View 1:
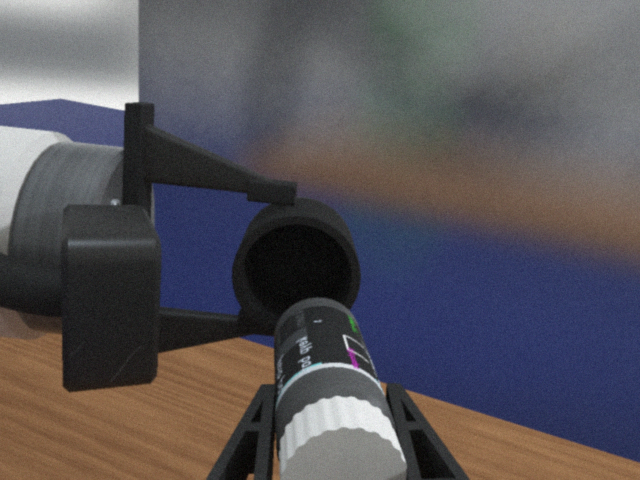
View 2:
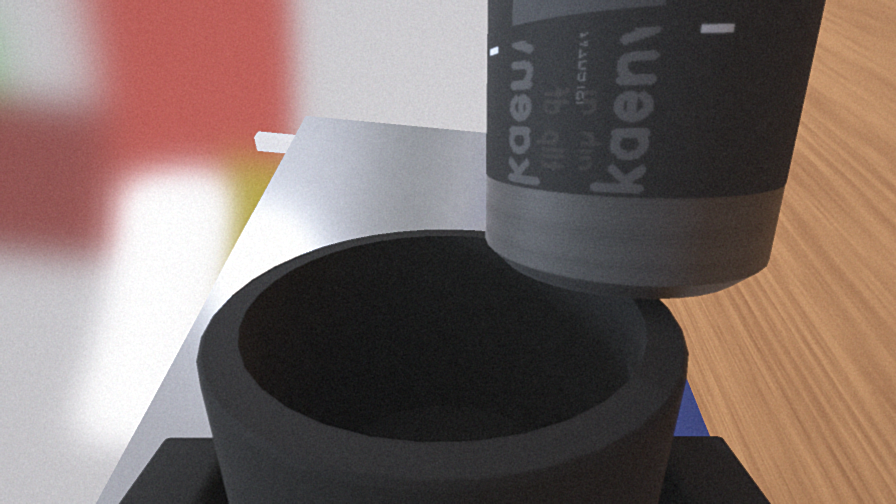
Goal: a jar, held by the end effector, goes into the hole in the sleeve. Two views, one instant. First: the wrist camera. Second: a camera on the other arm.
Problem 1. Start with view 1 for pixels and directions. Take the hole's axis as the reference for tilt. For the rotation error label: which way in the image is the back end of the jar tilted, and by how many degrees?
Right, 3.8°
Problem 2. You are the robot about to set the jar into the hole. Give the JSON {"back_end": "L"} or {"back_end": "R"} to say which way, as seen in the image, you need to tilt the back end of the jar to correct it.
{"back_end": "L"}
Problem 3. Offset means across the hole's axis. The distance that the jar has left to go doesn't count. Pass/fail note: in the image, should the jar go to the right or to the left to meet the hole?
To the left
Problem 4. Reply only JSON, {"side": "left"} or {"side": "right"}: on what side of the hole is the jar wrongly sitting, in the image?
{"side": "right"}
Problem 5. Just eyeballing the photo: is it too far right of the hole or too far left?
It's too far right.
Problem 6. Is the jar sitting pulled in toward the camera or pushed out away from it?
Pushed out away from the camera, 20.0 mm.
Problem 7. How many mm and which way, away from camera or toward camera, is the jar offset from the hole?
20.0 mm away from the camera.
